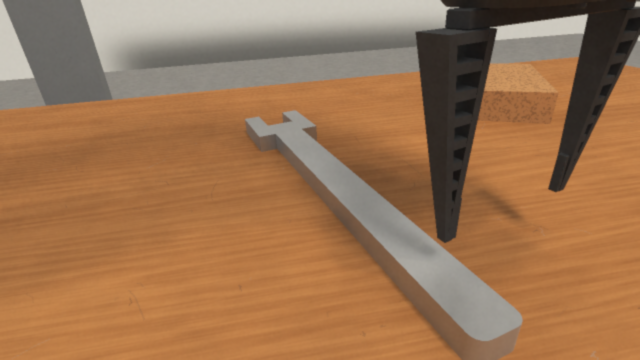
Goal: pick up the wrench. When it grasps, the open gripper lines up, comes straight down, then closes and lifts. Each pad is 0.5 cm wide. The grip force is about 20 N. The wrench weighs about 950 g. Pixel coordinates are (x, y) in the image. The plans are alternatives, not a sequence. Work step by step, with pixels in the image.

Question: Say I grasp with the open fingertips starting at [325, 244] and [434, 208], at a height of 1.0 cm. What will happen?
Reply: Way in: clear.
The fingers overlap it by 0.5 cm from their tips.
Width at the pads: 2.4 cm
Once gripped, the pads press on it head-on.
Weight: about 950 g
Center of mass: [323, 172], 8.0 cm horizontally from the middle of where it's gripped
That's more twist than the pads can resist.
Answer: It swings in the fingers, since they grip too far from its center of mass.

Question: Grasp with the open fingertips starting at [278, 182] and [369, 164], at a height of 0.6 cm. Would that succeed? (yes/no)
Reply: Way in: clear.
The fingers overlap it by 0.8 cm from their tips.
Width at the pads: 2.5 cm
Once gripped, the pads press on it about 5° from head-on.
Weight: about 950 g
Center of mass: [323, 172], 0.1 cm horizontally from the middle of where it's gripped
The pads can hold that.
Answer: yes

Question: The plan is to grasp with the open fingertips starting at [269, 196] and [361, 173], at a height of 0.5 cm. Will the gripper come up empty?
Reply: Way in: clear.
The fingers overlap it by 0.9 cm from their tips.
Width at the pads: 2.4 cm
Once gripped, the pads press on it head-on.
Weight: about 950 g
Center of mass: [323, 172], 1.1 cm horizontally from the middle of where it's gripped
The pads can hold that.
Answer: No.

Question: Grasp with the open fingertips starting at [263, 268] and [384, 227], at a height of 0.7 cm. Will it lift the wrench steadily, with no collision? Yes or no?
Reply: Way in: a finger hits the wrench at [390, 217].
Answer: No

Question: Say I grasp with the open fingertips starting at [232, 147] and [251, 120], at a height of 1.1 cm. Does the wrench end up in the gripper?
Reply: Way in: clear.
The fingers overlap it by 0.4 cm from their tips.
They meet a corner or a slope.
That's too steep for friction to hold.
Answer: No.
